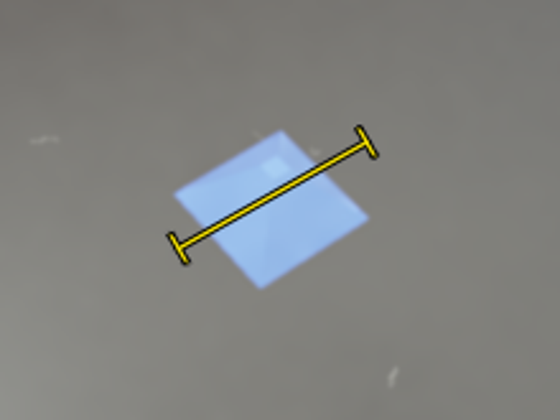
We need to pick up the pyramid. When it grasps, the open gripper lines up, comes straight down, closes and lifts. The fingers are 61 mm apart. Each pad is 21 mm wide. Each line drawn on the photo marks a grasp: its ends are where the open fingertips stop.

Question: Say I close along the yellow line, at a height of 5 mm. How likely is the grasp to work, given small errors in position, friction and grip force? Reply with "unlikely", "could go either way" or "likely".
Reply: unlikely
